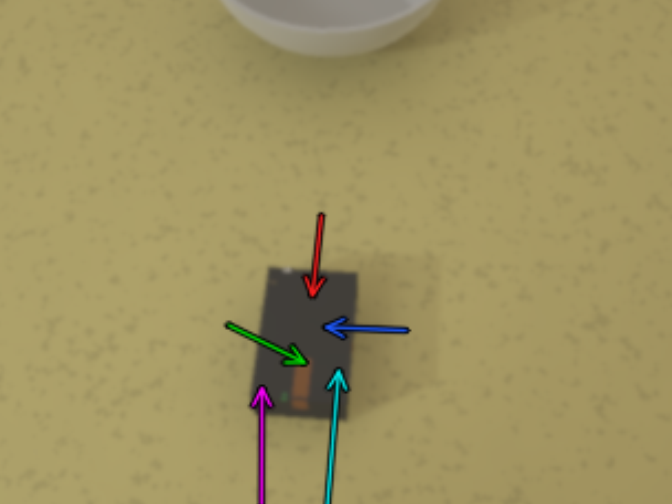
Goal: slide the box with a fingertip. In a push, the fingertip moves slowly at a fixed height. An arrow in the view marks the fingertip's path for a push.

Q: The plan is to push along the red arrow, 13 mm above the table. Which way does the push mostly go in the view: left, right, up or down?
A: down

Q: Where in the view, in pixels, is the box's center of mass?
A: (306, 342)

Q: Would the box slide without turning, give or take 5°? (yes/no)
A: yes
